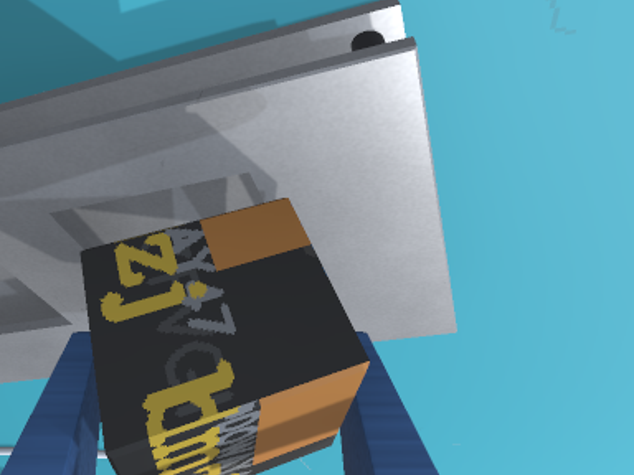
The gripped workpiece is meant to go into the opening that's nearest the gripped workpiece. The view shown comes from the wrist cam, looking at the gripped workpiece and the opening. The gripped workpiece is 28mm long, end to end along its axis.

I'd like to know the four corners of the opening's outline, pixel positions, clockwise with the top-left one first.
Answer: (48, 213), (249, 172), (305, 283), (140, 307)
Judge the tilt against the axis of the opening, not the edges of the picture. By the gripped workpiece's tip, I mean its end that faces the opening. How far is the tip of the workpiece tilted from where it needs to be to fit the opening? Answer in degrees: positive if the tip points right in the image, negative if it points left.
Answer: -19°
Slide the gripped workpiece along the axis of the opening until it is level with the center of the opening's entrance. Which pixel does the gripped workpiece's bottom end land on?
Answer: (194, 240)
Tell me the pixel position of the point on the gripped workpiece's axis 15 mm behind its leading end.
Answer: (216, 358)
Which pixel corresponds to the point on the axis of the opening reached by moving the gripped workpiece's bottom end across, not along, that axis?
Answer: (182, 285)
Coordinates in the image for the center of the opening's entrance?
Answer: (185, 250)
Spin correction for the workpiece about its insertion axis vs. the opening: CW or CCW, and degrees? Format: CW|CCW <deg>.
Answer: CCW 20
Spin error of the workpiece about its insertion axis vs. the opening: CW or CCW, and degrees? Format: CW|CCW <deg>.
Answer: CW 20
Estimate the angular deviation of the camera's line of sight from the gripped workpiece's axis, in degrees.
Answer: 61
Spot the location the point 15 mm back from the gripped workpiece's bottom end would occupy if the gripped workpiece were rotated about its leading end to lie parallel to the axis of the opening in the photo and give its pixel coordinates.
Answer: (184, 363)
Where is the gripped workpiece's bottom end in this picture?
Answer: (191, 275)
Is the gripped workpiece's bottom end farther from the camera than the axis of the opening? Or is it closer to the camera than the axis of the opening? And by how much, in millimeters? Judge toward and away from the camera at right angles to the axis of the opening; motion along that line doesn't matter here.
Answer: 3.9 mm closer
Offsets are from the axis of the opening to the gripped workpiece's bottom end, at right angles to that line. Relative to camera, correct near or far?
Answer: Far
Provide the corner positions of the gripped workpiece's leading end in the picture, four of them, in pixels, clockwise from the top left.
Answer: (84, 249), (282, 198), (270, 294), (113, 341)
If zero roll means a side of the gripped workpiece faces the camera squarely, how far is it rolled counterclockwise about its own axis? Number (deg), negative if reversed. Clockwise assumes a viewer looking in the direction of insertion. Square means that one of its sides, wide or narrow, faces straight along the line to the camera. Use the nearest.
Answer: -6
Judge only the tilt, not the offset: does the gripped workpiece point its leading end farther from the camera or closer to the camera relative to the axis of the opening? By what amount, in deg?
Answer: 2° farther
